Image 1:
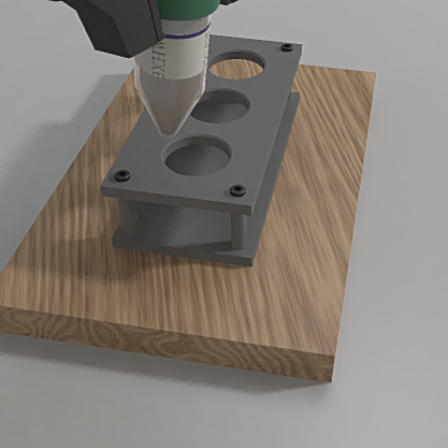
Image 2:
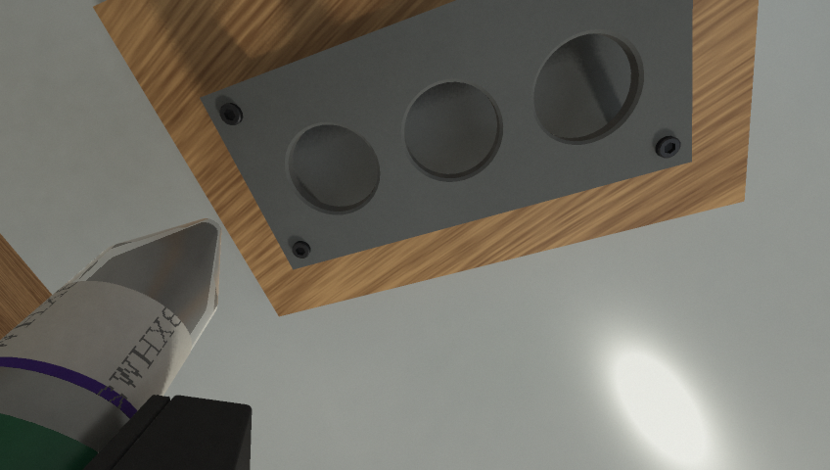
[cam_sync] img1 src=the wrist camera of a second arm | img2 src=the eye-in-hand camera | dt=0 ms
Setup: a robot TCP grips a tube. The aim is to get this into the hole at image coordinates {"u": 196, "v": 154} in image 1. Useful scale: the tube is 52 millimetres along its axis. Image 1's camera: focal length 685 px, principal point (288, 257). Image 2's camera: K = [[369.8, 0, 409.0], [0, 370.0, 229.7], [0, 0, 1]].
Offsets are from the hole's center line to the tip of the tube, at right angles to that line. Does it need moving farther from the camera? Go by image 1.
Yes.
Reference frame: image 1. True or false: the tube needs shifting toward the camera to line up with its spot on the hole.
False
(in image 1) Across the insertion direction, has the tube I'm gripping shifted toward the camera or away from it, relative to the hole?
It has shifted toward the camera.
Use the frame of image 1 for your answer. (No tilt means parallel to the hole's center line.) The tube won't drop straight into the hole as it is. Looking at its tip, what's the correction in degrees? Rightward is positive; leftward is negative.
+7°
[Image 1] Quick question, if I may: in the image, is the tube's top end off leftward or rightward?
It is off 7° rightward.
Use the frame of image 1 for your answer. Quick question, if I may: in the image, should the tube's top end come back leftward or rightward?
It should come back 7° leftward.
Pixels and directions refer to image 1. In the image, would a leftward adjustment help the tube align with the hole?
No
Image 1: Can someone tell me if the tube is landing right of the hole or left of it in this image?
It's landing left of it.
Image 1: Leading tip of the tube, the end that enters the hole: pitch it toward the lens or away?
Toward the lens
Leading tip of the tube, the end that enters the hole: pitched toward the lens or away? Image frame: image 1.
Away
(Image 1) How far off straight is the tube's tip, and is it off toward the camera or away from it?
6°, away from the camera
